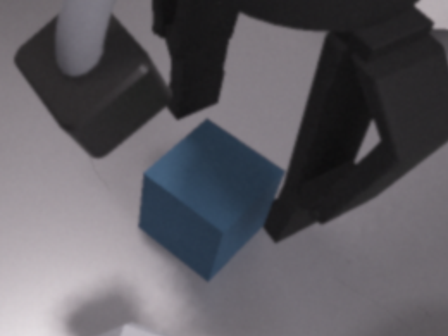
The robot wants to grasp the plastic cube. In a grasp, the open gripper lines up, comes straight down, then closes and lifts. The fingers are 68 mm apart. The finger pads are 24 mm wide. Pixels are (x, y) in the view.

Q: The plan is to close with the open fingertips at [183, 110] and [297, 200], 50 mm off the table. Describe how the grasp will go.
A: The fingers miss it, and close on air.
